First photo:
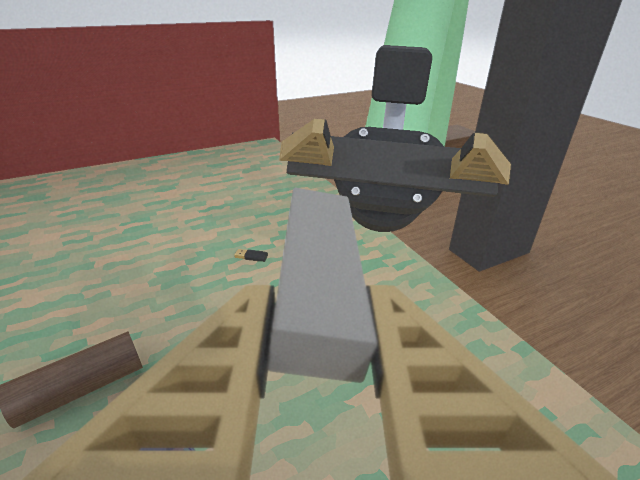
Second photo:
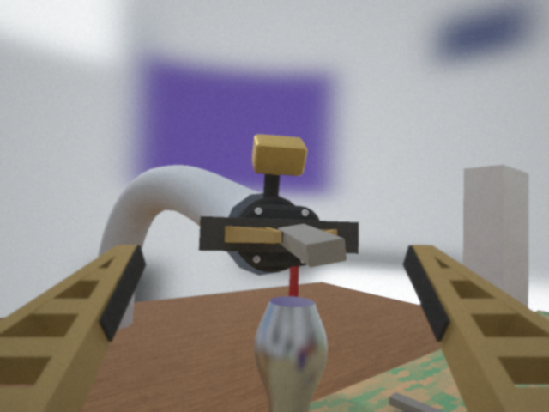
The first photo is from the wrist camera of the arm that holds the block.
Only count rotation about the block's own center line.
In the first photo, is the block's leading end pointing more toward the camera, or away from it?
Away
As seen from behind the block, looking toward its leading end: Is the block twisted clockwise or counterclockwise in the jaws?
Clockwise
